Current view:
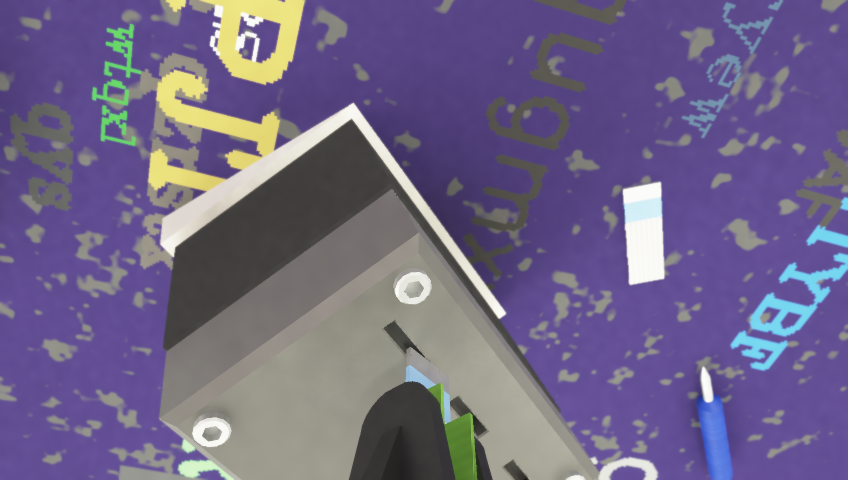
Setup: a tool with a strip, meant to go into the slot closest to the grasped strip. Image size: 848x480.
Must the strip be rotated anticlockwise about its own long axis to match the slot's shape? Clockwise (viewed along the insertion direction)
No
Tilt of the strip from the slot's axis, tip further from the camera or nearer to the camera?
Nearer
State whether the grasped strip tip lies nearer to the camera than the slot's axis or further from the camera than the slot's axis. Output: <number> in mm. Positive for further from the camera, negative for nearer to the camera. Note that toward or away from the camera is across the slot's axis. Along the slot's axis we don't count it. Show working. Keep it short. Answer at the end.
Tip at (428, 363), slot at (406, 346)
Gap along the axis ≈ 1.5 mm
Pushed straight in, it lands at (425, 357)
Its miss has a component of 18.6 px further from the camera
Scale that way ≈ 5.08 px/mm
Offset = 18.6 / 5.08 = 3.7 mm
Answer: 3.7
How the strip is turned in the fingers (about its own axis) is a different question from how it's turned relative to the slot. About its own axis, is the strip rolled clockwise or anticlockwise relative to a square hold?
Anticlockwise
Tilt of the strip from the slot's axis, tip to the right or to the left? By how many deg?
Right, 17°
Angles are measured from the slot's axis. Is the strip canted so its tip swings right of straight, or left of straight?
Right
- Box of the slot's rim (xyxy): [383, 321, 428, 369]
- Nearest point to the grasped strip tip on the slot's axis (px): (409, 351)
